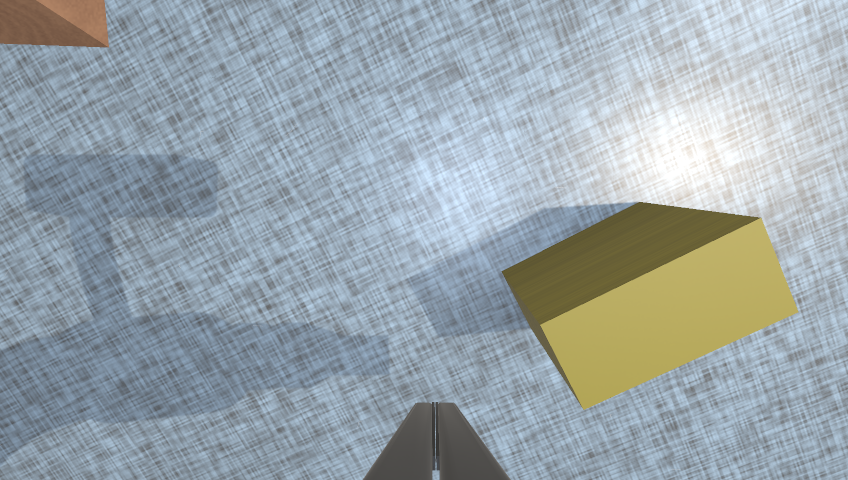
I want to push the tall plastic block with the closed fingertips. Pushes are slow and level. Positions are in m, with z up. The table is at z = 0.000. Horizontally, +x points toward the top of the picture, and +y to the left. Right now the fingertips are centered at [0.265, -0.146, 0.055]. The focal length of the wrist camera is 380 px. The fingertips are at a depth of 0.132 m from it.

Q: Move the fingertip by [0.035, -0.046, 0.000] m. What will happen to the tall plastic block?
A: It slides, and turns clockwise by about 10° (seen from above).

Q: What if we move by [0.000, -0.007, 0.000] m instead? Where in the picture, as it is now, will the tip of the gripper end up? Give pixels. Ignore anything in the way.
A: [454, 407]

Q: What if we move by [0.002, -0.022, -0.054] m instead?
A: [478, 337]
